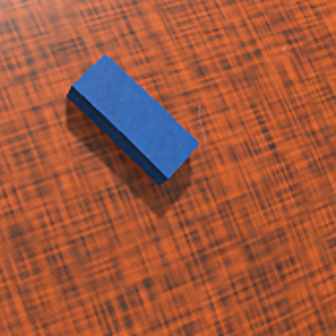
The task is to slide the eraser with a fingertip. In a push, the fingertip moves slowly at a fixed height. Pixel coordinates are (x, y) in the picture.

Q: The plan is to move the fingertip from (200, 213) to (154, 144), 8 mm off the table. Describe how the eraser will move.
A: It slides along with almost no turn.

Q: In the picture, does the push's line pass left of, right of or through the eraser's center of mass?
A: Through it

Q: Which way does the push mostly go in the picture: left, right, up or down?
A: up
